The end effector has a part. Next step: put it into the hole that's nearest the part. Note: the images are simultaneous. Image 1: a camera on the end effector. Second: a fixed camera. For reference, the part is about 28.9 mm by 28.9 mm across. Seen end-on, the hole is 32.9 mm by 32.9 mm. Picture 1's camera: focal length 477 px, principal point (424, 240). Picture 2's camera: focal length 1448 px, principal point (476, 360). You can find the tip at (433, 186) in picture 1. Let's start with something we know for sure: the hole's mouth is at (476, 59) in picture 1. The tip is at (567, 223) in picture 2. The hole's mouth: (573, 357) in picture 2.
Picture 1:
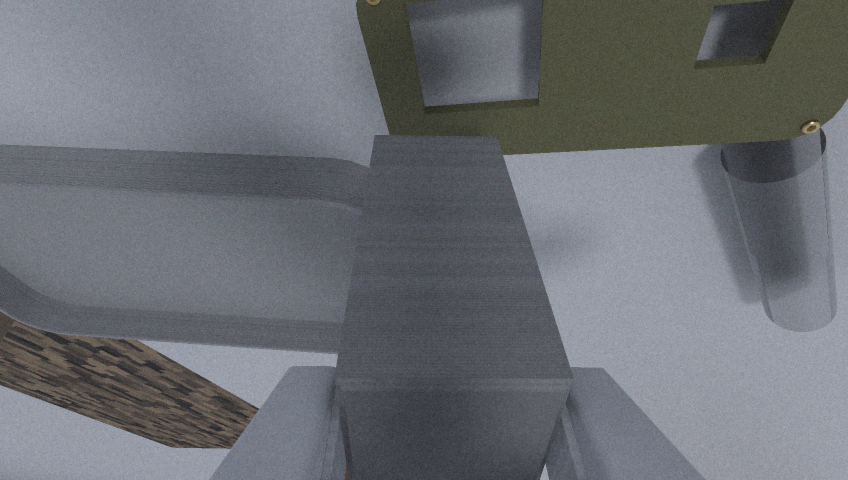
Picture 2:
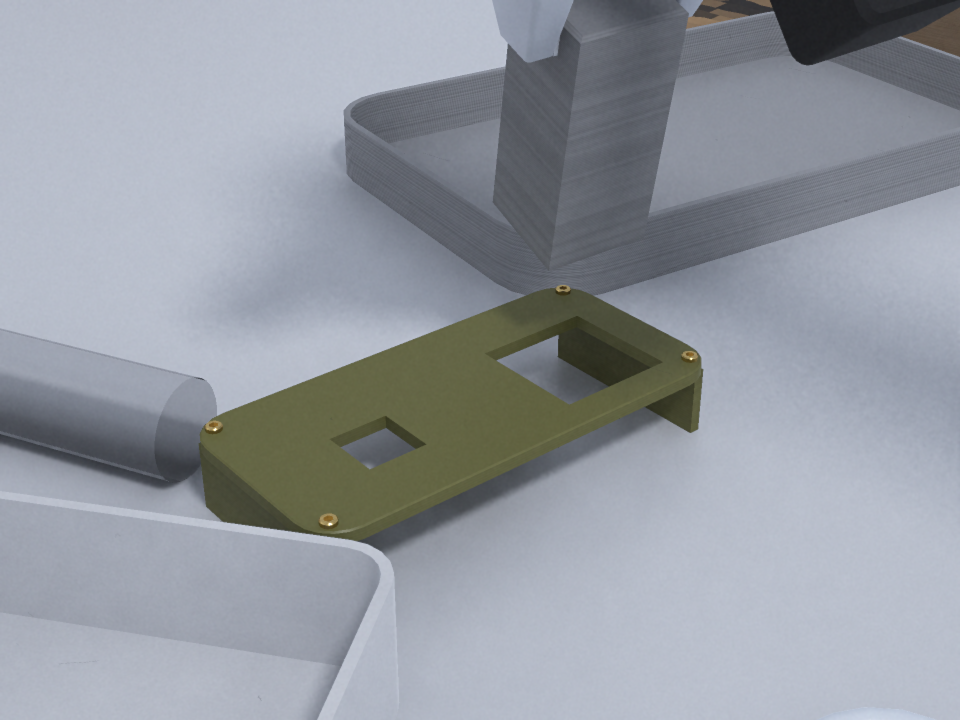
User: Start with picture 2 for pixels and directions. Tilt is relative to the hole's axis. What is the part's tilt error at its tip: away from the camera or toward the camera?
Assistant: The tip is off by 17° away from the camera.

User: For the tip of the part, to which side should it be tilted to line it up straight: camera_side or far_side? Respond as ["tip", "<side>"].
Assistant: ["tip", "camera_side"]

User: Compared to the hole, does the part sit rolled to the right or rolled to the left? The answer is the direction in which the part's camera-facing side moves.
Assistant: Left

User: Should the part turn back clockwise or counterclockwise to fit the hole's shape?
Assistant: counterclockwise

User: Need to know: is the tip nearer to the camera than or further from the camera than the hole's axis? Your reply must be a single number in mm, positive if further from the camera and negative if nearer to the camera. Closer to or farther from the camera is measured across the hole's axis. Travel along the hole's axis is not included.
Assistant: +19

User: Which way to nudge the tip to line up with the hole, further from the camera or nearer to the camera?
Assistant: Nearer

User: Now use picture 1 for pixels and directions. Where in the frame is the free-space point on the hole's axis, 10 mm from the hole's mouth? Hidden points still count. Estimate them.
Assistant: (475, 82)

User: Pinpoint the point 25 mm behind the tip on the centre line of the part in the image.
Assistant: (437, 246)

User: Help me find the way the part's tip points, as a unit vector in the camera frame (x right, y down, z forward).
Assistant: [-0.01, -0.60, 0.80]

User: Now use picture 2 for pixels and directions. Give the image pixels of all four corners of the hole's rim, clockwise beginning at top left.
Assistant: (484, 353), (577, 315), (663, 362), (569, 404)

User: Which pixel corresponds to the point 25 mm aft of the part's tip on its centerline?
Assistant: (578, 148)

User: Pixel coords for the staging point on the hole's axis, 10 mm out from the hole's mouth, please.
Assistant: (574, 324)

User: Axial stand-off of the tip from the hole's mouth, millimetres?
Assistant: 29 mm

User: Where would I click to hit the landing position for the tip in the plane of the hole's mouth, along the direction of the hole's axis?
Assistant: (564, 322)

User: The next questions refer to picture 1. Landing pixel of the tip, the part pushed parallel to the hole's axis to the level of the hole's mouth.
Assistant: (441, 111)

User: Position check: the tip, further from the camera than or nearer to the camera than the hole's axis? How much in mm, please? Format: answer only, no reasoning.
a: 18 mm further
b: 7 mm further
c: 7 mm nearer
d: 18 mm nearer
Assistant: a

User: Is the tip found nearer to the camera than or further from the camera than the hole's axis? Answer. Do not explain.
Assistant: Further
